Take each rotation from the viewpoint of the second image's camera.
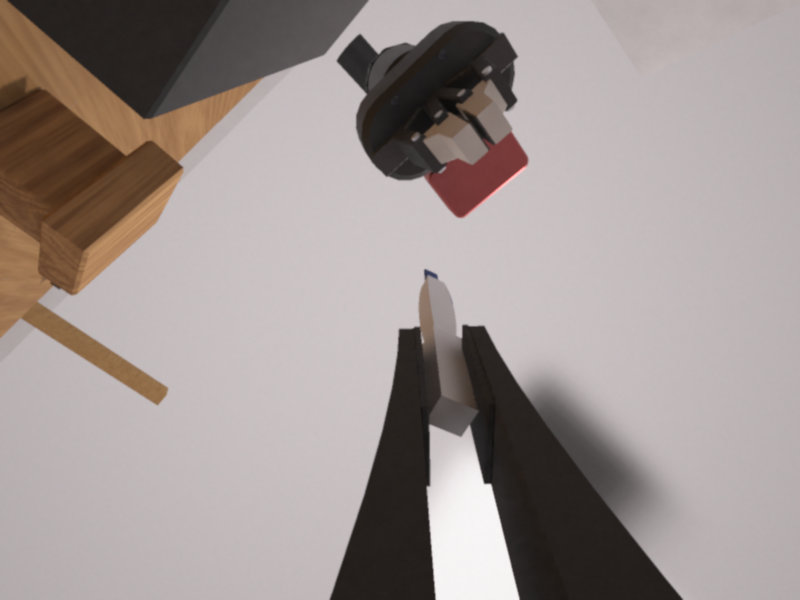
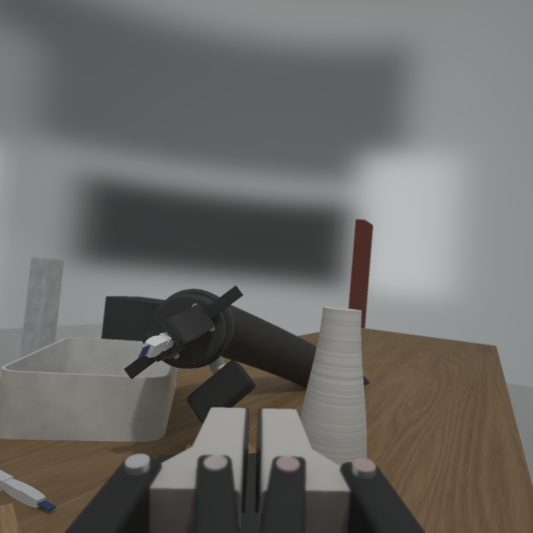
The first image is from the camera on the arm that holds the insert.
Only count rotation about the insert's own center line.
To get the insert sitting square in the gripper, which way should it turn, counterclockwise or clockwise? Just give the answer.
Clockwise

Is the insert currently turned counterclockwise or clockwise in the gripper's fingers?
Counterclockwise
